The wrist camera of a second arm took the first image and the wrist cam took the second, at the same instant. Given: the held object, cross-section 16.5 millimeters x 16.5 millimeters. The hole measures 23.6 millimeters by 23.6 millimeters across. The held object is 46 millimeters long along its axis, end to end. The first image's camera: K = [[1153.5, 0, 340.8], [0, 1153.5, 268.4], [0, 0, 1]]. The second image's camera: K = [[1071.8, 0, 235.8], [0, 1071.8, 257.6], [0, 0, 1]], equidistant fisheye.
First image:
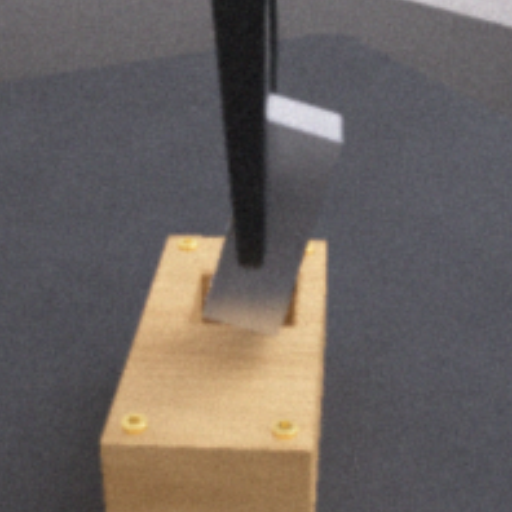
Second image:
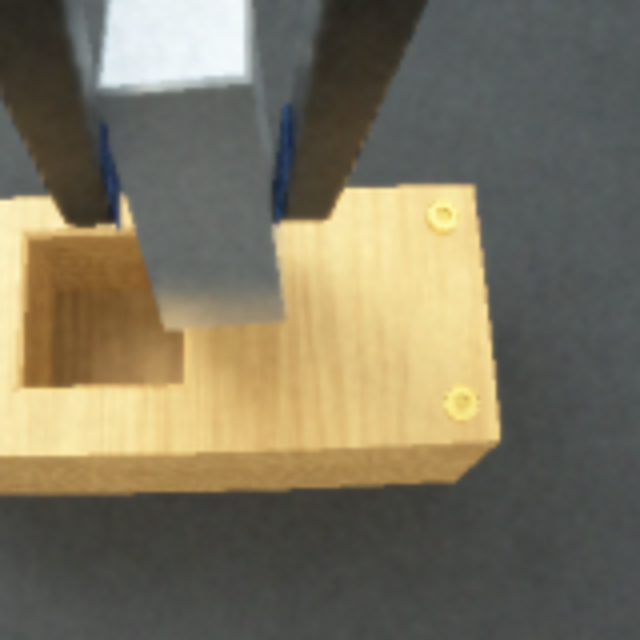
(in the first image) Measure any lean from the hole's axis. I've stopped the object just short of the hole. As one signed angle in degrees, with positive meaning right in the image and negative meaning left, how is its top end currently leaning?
16°
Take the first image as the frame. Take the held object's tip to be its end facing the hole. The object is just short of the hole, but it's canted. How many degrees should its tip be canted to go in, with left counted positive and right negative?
-16°
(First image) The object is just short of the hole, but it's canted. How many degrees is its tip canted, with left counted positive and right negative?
+16°
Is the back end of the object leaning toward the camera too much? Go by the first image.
No
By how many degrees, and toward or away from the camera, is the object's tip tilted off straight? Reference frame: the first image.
4 degrees, toward the camera.
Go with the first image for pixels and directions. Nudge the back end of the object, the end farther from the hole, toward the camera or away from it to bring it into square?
Toward the camera
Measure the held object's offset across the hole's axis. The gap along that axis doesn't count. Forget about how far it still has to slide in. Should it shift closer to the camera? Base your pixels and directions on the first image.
No
